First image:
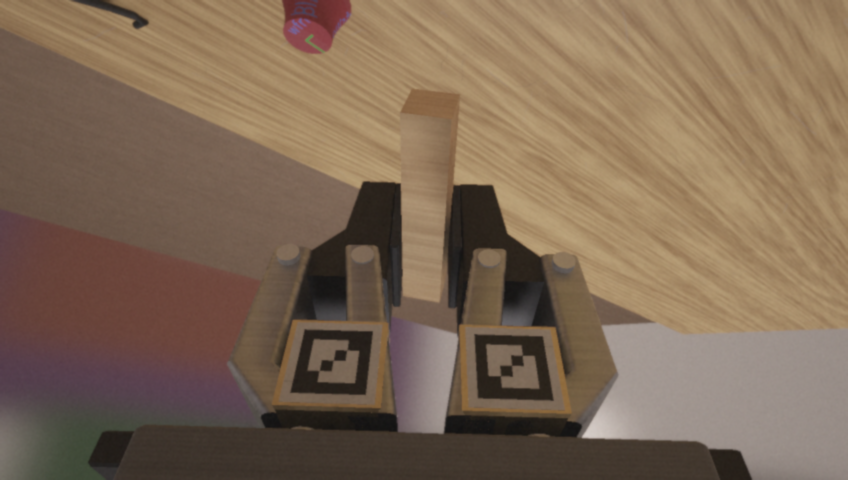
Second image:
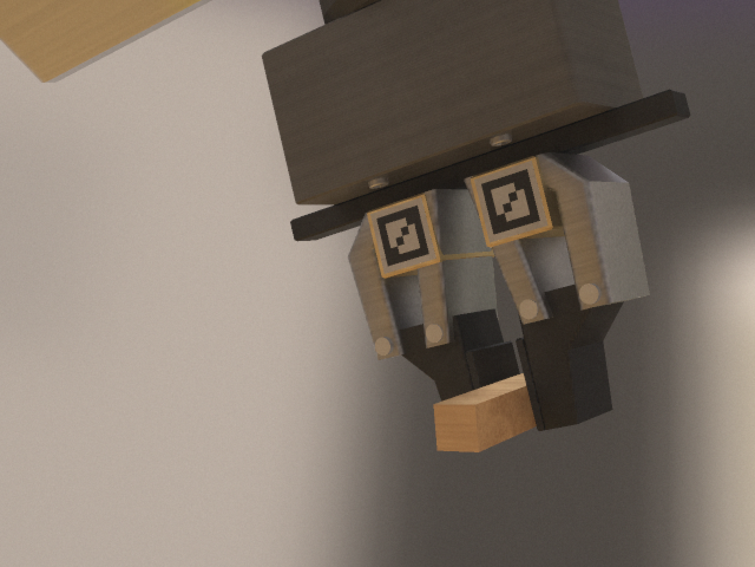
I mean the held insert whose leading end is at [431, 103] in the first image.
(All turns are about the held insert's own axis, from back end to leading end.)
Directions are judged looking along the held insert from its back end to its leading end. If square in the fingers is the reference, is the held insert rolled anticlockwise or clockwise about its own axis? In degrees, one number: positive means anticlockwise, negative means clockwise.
11
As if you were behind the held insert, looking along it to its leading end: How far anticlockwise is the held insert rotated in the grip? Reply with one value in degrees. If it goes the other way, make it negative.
11
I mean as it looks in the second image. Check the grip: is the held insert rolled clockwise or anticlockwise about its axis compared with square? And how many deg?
Clockwise, 11 degrees
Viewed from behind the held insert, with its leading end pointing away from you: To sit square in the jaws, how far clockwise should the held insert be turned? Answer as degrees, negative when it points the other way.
11
